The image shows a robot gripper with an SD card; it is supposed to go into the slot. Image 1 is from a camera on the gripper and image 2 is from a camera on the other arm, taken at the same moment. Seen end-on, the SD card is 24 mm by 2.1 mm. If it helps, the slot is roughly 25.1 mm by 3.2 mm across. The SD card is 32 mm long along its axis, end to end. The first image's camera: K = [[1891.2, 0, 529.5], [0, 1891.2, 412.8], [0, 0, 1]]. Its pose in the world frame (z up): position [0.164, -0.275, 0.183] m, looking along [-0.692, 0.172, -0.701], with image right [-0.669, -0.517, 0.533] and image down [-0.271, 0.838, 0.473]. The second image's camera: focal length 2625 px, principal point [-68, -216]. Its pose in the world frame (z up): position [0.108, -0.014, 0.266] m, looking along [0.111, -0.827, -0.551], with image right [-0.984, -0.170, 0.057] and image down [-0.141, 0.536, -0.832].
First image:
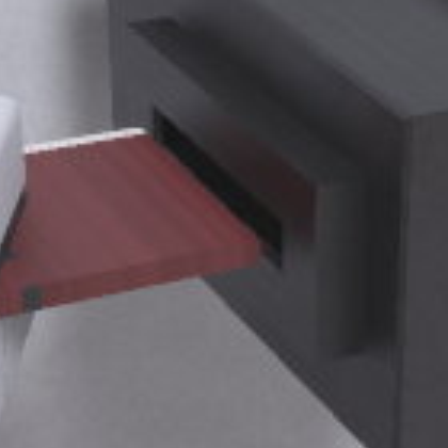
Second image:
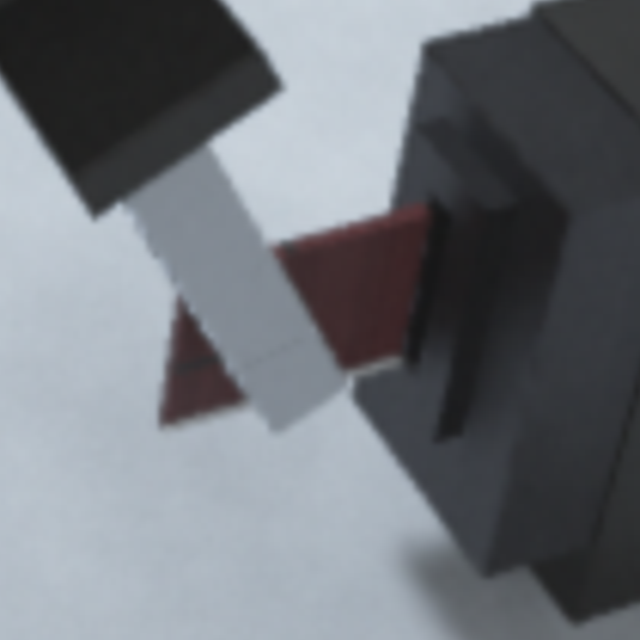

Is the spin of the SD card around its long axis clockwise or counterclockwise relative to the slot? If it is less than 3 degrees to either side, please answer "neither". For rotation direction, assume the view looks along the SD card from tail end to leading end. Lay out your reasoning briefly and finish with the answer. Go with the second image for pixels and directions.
Across its leading end, its midline runs from [406, 278] to [415, 290]
Matched to the slot, that would run from [406, 278] to [415, 290]
So it's rolled about 0°
Answer: neither
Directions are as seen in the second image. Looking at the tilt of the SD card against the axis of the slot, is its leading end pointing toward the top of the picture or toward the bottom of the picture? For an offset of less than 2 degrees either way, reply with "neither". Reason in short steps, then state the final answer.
Leading end at [411, 284]
30 mm back along its center line: [186, 349]
If it were straight, that would be at [186, 349]
The difference has a component of 0.0 px toward the top of the picture
At about 9.09 px/mm, that's 0.0 / 9.09 = 0.0 mm
Its tail end leans asin(0.0 / 30) = 0° that way
Answer: neither
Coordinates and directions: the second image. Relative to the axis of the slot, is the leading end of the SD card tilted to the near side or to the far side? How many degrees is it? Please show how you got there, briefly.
If it were straight, the SD card would be seen about 62° from end-on
It's seen about 62° from end-on
Its tail end leans 62 - 62 = 0°
Answer: 0 degrees
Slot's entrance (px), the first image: [214, 184]
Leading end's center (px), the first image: [198, 191]
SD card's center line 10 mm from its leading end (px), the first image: [83, 213]
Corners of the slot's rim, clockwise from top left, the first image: [154, 112], [280, 228], [280, 263], [155, 145]
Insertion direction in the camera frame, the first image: [0.84, -0.23, 0.49]
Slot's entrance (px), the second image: [423, 287]
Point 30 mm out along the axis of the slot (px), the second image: [200, 351]
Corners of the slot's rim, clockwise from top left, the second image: [433, 198], [447, 216], [413, 372], [399, 354]
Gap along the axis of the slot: 1.8 mm
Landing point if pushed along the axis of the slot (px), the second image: [424, 281]
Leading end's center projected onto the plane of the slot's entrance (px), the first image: [218, 187]
